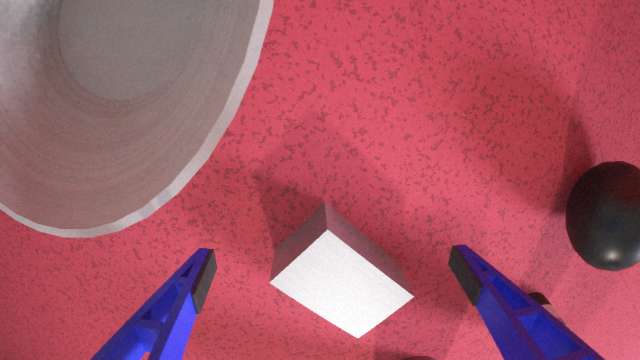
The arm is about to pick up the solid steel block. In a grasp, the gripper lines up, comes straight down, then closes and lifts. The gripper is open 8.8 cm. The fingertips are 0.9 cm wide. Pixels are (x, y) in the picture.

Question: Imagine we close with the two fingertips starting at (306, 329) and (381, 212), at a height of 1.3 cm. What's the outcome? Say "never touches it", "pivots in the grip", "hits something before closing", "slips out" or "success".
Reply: success
